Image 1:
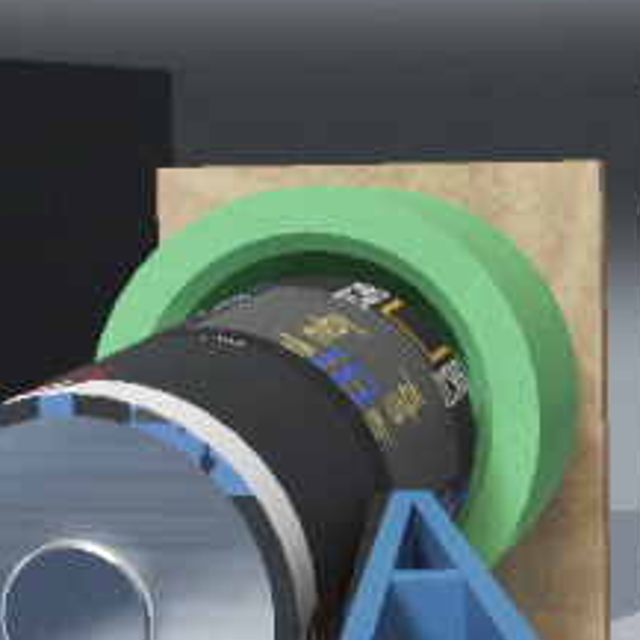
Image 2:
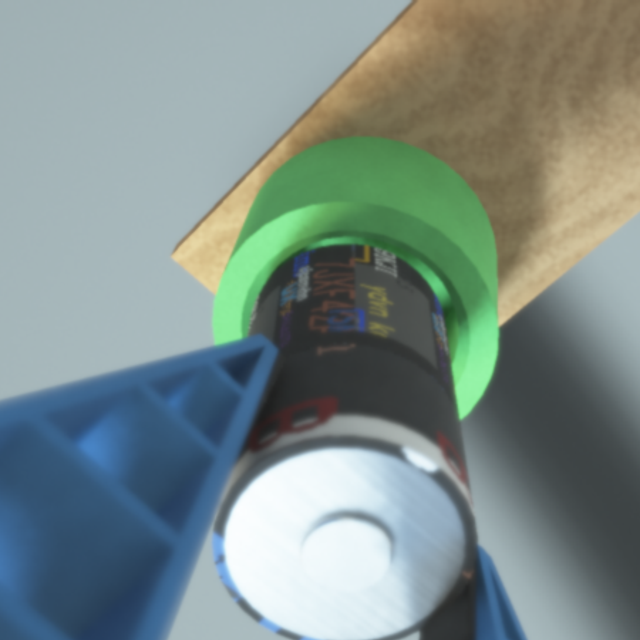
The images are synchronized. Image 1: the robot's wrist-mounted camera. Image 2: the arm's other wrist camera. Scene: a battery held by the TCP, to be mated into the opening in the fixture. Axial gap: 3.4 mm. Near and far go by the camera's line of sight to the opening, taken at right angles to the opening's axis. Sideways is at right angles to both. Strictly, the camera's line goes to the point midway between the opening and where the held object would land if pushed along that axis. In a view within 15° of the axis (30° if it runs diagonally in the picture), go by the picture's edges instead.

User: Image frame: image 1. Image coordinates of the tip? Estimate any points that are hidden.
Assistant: [321, 432]

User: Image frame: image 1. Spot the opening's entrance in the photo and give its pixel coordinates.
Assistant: [309, 418]

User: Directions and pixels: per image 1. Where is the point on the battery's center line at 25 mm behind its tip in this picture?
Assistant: [242, 492]

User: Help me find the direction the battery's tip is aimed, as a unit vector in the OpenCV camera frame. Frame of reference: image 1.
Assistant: [0.19, -0.11, 0.97]

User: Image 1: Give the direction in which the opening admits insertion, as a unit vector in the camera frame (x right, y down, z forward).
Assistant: [0.17, -0.01, 0.99]

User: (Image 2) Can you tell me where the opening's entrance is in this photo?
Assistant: [355, 338]

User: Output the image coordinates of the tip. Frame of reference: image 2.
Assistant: [348, 336]

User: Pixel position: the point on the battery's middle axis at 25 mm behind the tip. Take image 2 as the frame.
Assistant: [347, 409]

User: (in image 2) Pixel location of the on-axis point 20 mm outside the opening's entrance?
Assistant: [344, 399]

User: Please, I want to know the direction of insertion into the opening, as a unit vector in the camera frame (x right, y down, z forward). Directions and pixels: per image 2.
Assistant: [0.03, -0.61, 0.79]

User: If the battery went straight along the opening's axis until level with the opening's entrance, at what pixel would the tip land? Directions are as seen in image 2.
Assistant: [350, 326]

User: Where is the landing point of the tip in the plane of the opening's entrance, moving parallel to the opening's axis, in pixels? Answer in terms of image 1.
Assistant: [329, 428]

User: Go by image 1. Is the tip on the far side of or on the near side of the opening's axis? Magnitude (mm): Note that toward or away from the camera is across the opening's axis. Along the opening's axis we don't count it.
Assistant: 2 mm to the near side

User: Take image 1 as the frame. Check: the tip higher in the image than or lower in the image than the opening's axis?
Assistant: lower

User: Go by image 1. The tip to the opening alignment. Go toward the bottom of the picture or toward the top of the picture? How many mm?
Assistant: 2 mm up

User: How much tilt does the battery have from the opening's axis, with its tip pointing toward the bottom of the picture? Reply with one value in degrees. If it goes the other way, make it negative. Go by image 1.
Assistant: -5

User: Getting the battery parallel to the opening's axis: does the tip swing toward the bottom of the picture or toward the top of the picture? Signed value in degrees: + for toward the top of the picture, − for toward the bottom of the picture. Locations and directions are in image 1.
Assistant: -5

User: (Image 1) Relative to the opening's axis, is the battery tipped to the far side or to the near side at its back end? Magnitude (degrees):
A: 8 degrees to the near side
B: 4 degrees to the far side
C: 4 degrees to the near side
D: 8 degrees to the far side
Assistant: B

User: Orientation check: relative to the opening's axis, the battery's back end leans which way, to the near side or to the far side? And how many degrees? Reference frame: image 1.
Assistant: 4 degrees to the far side
